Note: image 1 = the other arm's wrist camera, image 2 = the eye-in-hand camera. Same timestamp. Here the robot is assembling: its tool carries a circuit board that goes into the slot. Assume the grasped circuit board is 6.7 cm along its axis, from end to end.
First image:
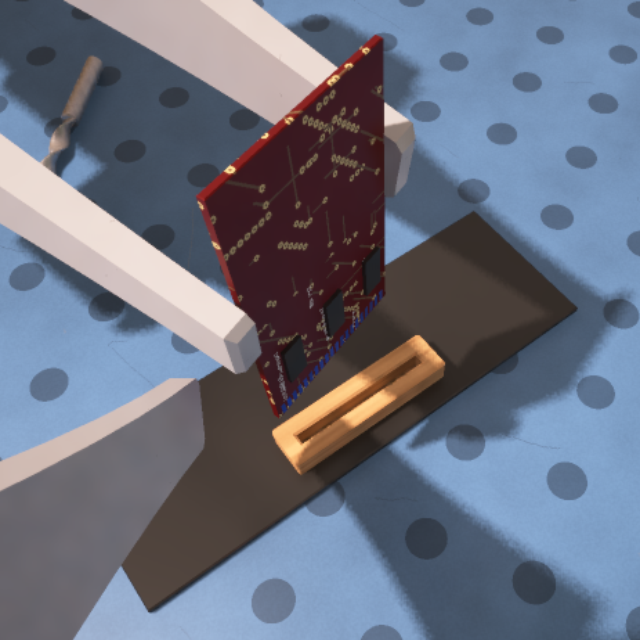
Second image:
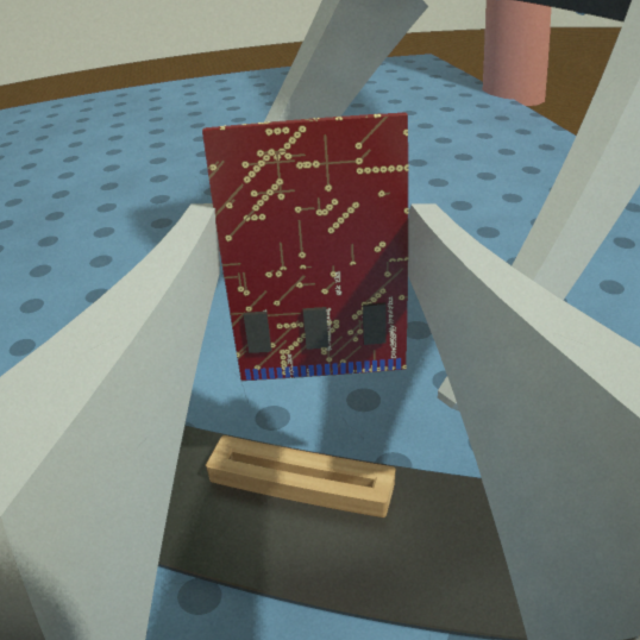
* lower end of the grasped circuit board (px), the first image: [332, 352]
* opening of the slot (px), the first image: [360, 397]
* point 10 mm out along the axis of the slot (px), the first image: [358, 380]
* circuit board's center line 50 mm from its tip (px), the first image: [309, 196]
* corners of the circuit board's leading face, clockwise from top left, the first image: [379, 292], [384, 295], [280, 418], [275, 414]
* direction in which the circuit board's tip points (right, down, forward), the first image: [-0.02, 0.44, 0.90]
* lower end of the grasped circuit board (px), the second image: [323, 374]
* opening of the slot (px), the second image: [299, 468]
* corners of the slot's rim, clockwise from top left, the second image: [231, 450], [374, 477], [372, 486], [228, 457]
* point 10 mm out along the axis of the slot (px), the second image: [297, 445]
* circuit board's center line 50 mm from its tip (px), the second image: [310, 194]
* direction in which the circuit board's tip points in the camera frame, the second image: [0.08, 0.87, 0.48]
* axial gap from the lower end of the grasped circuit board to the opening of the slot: 36.2 mm
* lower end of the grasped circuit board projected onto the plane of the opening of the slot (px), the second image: [327, 467]
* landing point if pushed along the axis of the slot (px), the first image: [344, 417]

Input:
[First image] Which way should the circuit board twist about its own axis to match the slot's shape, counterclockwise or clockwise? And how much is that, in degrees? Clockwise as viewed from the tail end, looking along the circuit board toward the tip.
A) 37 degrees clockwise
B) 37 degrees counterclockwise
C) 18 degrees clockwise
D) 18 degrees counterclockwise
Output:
C

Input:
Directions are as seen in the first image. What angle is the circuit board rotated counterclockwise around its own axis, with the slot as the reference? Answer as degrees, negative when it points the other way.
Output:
18

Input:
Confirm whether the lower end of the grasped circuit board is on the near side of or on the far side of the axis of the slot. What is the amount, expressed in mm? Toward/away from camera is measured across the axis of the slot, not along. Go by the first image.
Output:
near side, 5.7 mm

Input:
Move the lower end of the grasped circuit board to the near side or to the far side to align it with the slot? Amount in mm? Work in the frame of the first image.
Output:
far side, 5.7 mm

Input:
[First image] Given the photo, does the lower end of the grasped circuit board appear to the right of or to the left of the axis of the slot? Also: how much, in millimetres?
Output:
left, 5.6 mm

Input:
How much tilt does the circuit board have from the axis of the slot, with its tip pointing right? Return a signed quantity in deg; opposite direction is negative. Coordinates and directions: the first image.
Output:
-1
